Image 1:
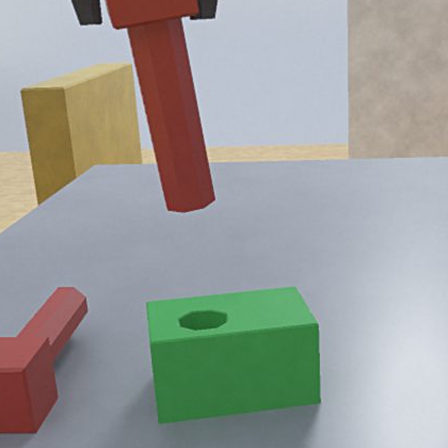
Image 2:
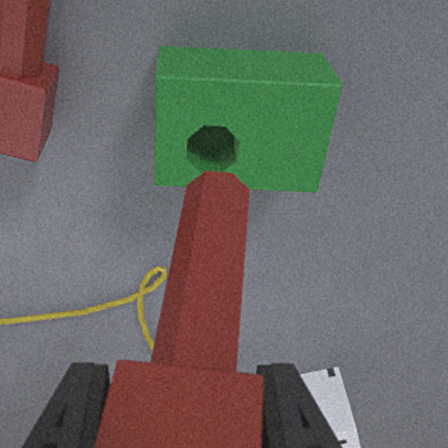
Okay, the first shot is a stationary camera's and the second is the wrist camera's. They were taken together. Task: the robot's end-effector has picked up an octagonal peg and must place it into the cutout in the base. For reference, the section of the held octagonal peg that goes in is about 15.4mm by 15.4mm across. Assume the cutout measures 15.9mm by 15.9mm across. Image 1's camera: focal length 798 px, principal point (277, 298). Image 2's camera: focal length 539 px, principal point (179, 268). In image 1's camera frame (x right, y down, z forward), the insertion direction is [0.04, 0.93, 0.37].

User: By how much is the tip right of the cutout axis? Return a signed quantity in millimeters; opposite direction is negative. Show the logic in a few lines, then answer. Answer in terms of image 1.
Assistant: Tip at (190, 201), cutout at (203, 319)
Gap along the axis ≈ 38.1 mm
Pushed straight in, it lands at (199, 312)
Its miss has a component of 3.4 px left
Scale that way ≈ 3.04 px/mm
Offset = 3.4 / 3.04 = 1.1 mm
Answer: -1.1

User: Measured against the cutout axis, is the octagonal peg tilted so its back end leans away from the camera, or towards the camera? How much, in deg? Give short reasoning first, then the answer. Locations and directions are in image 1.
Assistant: If it were straight, the octagonal peg would be seen about 76° from end-on
It's seen about 68° from end-on
Its back end leans 76 - 68 = 8° towards the camera, so its tip points away from the camera
Answer: towards, 8°

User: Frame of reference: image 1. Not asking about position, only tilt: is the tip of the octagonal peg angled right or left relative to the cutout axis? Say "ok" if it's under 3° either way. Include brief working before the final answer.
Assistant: Tip at (190, 201)
50 mm back along its center line: (157, 41)
If it were straight, that would be at (176, 35)
The difference has a component of 19.3 px left
At about 3.48 px/mm, that's 19.3 / 3.48 = 5.5 mm
Its back end leans asin(5.5 / 50) = 6° that way, so its tip points right
Answer: right

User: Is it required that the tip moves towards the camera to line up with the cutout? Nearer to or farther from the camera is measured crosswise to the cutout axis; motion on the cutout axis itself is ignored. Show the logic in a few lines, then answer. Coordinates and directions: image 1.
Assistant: Image 1: tip at (190, 201), cutout at (203, 319)
Image 2: tip at (217, 197), cutout at (212, 150)
Let g be the gap along the axis, d the offset away from image 1's camera, and s the offset to the right in image 1
s ≈ -1.1 mm
In image 1 it looks 37.5 mm out along the axis: 0.92 g + 0.38 d = 37.5
In image 2 it looks 11.4 mm out along the axis: 0.44 g - 0.87 d + 0.2 s = 11.4
Solving: g = 38.3 mm, d = 6.0 mm
Answer: yes

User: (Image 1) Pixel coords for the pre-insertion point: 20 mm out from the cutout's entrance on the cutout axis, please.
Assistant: (198, 261)

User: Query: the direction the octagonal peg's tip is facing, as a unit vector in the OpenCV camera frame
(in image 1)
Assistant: [0.13, 0.85, 0.51]

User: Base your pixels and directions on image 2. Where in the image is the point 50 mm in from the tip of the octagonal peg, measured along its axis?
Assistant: (194, 367)

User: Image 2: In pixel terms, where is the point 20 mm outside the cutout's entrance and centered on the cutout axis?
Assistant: (215, 183)

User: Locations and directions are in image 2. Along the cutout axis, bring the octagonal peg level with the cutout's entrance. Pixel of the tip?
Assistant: (211, 132)

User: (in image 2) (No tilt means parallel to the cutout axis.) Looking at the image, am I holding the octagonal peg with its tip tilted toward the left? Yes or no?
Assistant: No

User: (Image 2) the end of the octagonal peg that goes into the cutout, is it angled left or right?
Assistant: right
